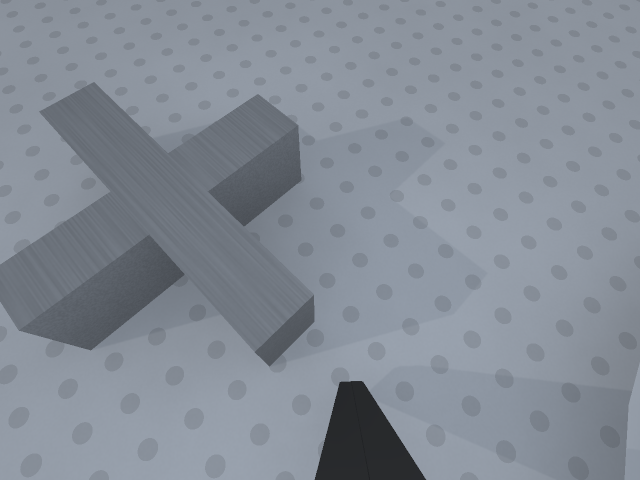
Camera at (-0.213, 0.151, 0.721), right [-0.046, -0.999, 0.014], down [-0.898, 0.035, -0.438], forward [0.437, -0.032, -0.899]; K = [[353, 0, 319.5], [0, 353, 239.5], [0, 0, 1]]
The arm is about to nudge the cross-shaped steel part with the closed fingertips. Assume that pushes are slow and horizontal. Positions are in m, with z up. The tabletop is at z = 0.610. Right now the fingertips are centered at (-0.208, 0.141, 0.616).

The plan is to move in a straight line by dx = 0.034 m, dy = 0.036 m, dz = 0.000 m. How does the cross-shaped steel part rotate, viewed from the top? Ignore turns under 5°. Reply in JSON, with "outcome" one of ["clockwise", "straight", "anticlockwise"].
{"outcome": "straight"}

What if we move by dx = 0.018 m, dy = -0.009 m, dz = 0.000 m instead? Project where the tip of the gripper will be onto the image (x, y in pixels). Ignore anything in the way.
(375, 324)
